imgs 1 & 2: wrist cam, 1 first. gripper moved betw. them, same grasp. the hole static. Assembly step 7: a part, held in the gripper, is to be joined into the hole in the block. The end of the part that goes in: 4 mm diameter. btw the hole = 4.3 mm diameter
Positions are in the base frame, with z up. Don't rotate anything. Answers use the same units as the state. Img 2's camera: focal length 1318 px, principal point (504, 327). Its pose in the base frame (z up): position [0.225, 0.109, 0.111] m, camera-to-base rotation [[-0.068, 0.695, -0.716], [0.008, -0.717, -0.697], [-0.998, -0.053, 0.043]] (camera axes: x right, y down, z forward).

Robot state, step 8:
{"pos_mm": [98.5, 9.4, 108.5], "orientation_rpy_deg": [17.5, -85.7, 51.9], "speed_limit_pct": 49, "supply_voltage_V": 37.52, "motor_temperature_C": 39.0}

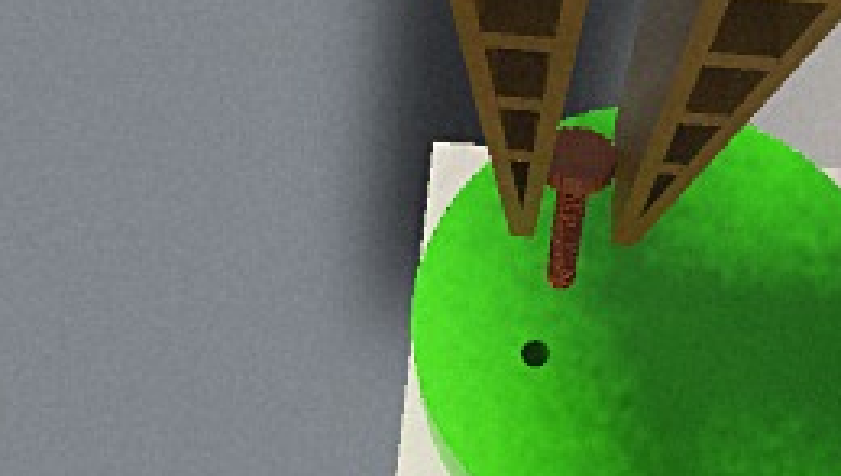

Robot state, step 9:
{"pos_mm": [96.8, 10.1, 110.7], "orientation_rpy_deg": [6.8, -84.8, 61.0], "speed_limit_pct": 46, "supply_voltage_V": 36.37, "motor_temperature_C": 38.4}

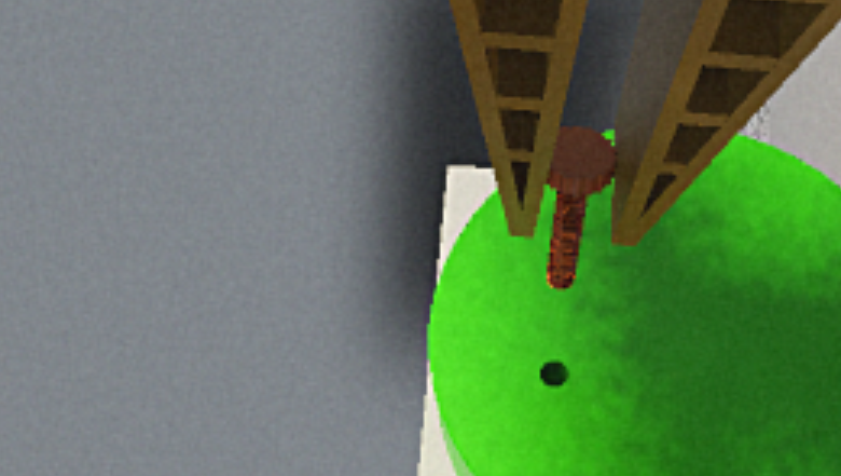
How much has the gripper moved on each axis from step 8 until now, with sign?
[-1.7, 0.7, 2.2]

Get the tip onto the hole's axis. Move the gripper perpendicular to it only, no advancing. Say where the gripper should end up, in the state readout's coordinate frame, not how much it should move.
[101.7, 8.1, 110.9]

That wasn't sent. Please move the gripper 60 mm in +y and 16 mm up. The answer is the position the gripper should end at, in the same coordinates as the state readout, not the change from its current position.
[96.8, 70.1, 126.7]
